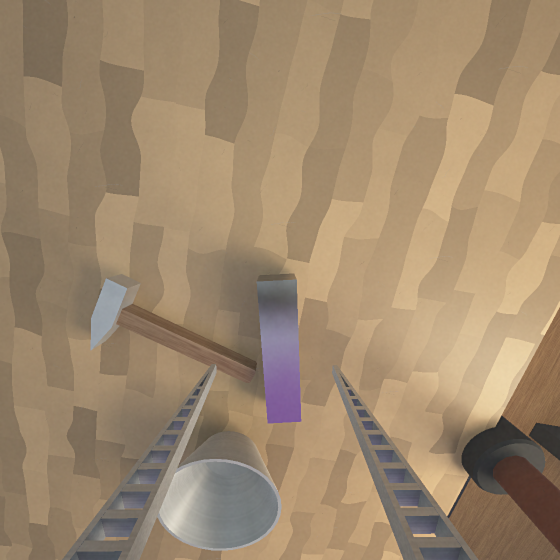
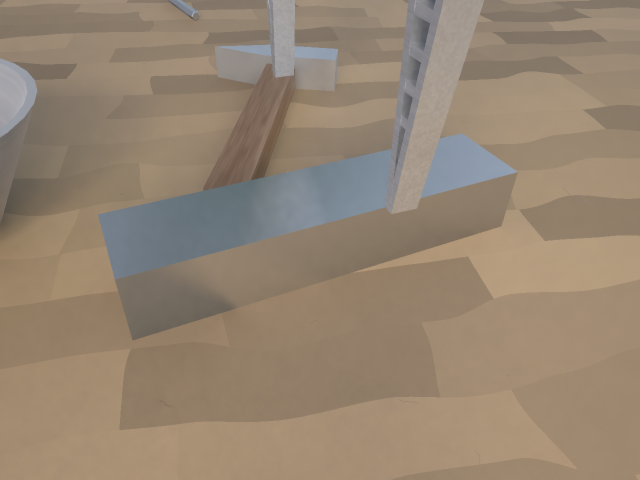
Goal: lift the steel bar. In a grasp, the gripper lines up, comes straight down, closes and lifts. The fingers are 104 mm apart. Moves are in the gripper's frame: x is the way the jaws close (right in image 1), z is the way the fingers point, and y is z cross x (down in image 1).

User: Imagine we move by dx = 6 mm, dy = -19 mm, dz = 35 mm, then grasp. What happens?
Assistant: It swings in the fingers, since they grip too far from its center of mass.

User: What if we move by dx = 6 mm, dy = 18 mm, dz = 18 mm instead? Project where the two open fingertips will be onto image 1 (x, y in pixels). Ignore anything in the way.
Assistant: [227, 372] and [331, 373]

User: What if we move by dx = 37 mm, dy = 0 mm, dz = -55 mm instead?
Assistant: [250, 424] and [411, 424]

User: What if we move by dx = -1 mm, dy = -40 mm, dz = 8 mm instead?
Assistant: [215, 323] and [332, 324]

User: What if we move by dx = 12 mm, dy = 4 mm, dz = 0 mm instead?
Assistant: [230, 372] and [345, 373]
